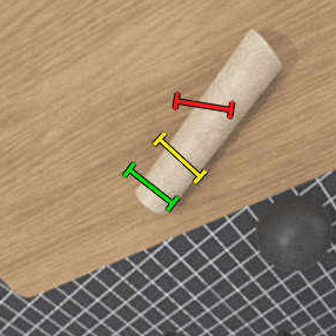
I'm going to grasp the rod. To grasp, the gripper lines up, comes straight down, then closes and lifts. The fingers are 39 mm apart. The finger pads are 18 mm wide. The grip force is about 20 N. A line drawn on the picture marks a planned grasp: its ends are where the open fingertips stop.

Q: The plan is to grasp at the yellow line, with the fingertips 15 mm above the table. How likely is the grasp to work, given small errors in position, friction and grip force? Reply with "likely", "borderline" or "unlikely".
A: likely
